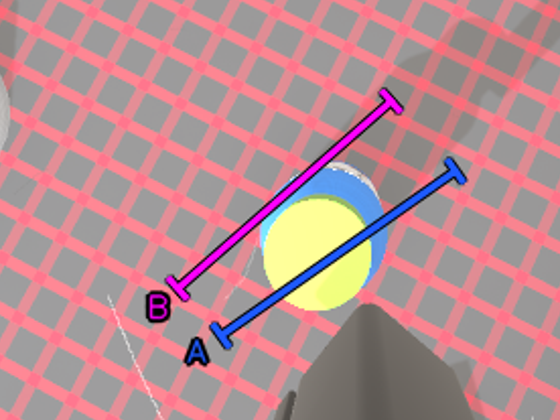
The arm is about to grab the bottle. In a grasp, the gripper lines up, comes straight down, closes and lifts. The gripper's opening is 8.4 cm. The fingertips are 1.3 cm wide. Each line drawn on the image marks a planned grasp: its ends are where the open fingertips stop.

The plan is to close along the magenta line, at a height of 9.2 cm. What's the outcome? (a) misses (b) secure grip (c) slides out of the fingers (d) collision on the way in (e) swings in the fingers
c
